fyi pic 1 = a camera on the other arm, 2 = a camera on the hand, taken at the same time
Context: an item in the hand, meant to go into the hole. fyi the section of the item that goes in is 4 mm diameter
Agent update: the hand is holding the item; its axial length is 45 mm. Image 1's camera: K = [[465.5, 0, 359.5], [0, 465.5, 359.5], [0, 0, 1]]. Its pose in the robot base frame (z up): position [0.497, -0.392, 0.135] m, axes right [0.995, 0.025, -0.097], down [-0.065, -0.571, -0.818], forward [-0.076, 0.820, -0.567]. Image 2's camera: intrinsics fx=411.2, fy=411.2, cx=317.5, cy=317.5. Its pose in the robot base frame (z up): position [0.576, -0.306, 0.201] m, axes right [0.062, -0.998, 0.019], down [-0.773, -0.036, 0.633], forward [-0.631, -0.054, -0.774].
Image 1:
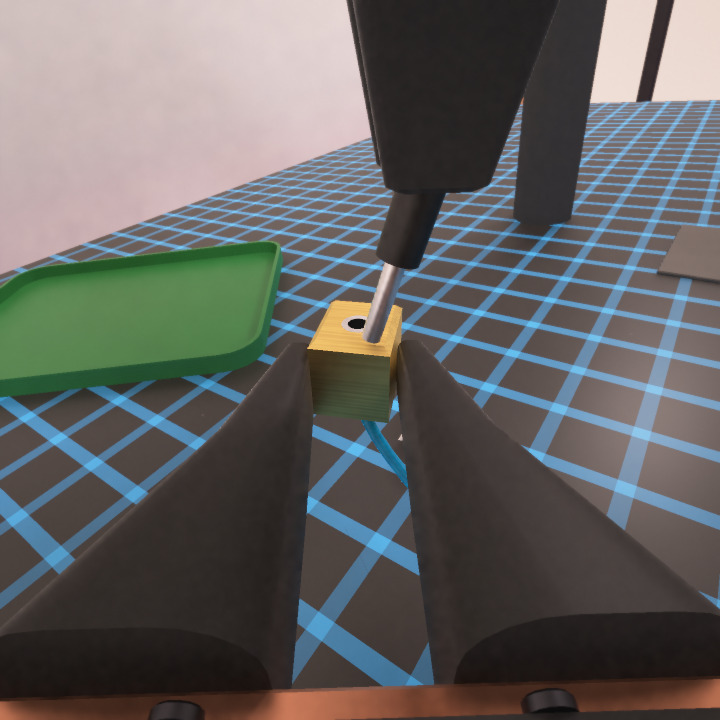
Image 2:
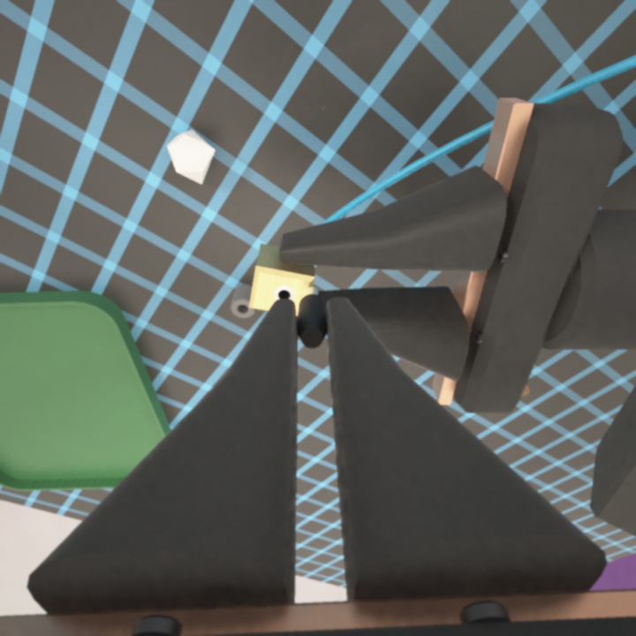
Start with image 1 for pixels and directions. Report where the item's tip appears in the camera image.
(370, 340)
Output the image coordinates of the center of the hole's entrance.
(357, 323)
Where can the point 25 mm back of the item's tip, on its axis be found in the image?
(409, 221)
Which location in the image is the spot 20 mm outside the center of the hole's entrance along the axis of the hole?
(355, 236)
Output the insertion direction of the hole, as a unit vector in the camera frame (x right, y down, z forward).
[0.02, 0.82, 0.58]
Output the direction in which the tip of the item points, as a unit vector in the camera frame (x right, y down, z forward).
[-0.27, 0.80, 0.53]
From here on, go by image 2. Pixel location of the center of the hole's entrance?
(284, 295)
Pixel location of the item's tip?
(312, 292)
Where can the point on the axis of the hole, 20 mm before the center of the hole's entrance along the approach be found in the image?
(281, 328)
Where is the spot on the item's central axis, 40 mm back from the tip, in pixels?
(312, 331)
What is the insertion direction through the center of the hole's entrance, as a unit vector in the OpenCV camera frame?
[-0.03, -0.57, 0.82]
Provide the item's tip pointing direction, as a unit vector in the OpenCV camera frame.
[-0.01, -0.31, 0.95]
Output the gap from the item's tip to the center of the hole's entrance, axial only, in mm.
2.0 mm
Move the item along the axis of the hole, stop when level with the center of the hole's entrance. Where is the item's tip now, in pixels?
(312, 289)
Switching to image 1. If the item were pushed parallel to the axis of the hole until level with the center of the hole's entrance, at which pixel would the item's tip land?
(370, 348)
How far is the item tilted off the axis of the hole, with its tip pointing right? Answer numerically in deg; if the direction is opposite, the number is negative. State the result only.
-16.4
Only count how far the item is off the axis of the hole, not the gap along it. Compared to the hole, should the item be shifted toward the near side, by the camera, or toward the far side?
Toward the far side, 9.9 mm.
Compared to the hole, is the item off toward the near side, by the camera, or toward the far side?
Toward the near side, 9.9 mm.
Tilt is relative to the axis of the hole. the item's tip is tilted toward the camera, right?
yes
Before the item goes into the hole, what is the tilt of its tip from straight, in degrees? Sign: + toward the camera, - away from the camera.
+1.7°
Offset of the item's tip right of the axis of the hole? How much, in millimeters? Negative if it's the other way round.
2.5
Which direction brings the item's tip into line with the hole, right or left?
Left
